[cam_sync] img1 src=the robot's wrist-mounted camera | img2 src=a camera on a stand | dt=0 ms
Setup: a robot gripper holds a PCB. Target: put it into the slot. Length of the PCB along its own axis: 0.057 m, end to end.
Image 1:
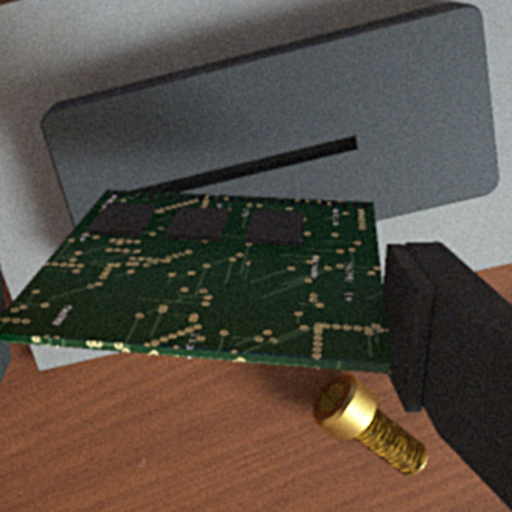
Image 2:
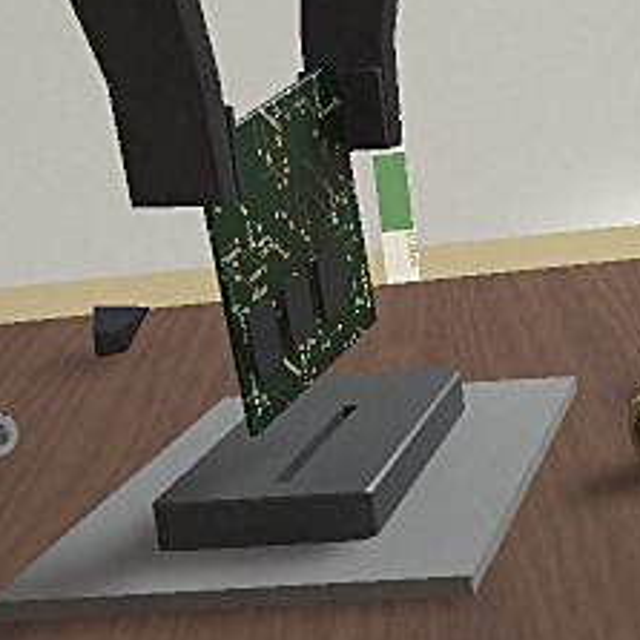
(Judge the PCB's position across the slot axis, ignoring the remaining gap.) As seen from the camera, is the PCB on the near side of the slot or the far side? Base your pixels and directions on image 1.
far
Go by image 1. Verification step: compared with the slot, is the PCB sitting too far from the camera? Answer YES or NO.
YES
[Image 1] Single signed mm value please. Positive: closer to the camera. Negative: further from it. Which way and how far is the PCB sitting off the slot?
-1.6
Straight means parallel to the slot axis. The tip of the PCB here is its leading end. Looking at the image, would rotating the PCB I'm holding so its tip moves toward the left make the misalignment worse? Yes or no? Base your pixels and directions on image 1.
No
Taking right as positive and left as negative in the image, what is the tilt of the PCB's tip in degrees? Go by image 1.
11°
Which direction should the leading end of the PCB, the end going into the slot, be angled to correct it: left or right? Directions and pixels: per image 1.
left
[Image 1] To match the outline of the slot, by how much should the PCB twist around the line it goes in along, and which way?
Anticlockwise, 13°.
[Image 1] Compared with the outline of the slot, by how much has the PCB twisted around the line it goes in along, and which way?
Clockwise, 13°.
